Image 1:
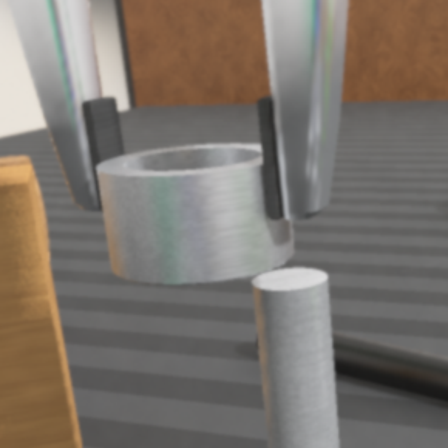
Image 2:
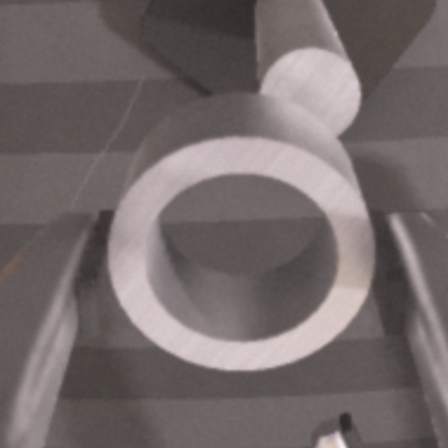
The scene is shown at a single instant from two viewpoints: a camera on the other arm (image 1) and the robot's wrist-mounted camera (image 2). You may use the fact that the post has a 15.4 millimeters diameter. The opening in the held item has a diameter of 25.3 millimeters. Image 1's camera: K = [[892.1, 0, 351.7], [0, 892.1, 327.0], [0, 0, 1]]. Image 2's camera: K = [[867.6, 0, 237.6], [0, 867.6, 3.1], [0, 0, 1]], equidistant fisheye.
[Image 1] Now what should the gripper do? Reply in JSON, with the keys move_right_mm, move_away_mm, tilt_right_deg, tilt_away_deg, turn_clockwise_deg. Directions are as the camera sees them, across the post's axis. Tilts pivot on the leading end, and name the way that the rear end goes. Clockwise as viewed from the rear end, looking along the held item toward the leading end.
{"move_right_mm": 16.4, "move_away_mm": 6.6, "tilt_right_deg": 0, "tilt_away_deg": 0, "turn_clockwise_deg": 0}

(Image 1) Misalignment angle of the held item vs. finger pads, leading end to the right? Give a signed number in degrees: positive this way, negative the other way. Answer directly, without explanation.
0
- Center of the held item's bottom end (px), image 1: (204, 258)
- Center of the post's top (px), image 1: (289, 278)
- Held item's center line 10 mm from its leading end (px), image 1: (198, 207)
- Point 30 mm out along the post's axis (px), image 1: (277, 130)
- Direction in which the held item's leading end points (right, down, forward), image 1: [0.05, 0.94, 0.34]
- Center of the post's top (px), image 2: (310, 97)
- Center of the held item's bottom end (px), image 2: (241, 201)
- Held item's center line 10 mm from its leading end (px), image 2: (241, 231)
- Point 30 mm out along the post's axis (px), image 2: (329, 171)
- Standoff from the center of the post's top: 8 mm
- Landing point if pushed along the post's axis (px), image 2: (241, 182)
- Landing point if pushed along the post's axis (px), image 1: (208, 296)
